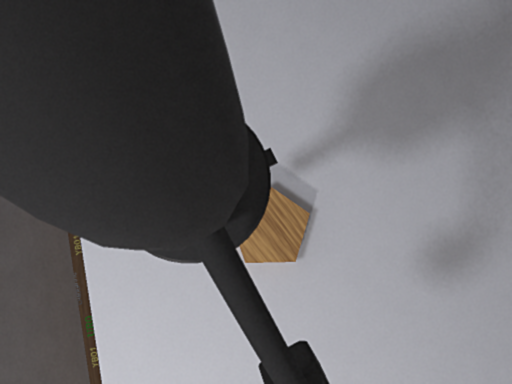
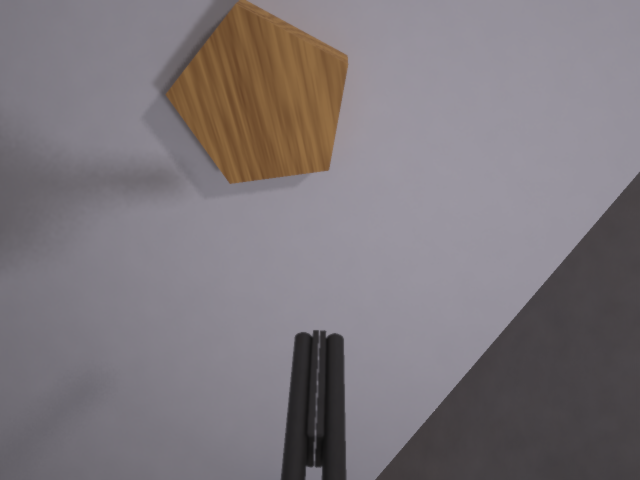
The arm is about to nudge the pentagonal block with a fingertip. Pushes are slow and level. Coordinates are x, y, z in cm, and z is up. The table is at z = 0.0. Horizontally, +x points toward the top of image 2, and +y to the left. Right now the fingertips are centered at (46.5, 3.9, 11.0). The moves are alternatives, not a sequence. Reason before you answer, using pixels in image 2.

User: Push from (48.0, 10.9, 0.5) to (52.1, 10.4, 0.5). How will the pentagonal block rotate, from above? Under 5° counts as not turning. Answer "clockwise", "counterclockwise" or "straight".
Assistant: Center of mass: (264, 103)
Path: (180, 148) to (174, 60)
Looking along the push, its line passes 3.9 cm left of the center of mass.
Pushing on the left turns it clockwise.
Answer: clockwise

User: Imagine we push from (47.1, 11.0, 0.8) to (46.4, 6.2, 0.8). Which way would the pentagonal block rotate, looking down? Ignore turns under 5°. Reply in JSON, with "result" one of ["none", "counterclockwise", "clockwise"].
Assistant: Center of mass: (264, 103)
Path: (180, 169) to (279, 184)
Looking along the push, its line passes 3.9 cm right of the center of mass.
Pushing on the right turns it counterclockwise.
Answer: {"result": "counterclockwise"}

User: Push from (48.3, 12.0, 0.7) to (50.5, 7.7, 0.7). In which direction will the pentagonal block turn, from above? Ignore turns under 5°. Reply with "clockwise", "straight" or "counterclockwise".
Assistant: Center of mass: (264, 103)
Path: (154, 145) to (239, 99)
Looking along the push, its line passes 0.6 cm left of the center of mass.
Pushing on the left turns it clockwise.
Answer: clockwise

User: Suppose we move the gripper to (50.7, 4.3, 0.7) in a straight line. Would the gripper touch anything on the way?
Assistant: Path of the gripper's tip: (318, 346) to (317, 97)
Height above the table: 11.0 cm to 0.7 cm
After 10.3 cm, a finger hits the pentagonal block at (318, 92).
Answer: Yes.

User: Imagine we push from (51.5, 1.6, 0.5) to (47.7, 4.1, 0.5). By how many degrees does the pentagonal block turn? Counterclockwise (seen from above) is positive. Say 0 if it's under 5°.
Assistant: Center of mass: (264, 103)
Path: (380, 77) to (322, 157)
Looking along the push, its line passes 3.6 cm left of the center of mass.
Pushing on the left turns it clockwise.
Answer: -16
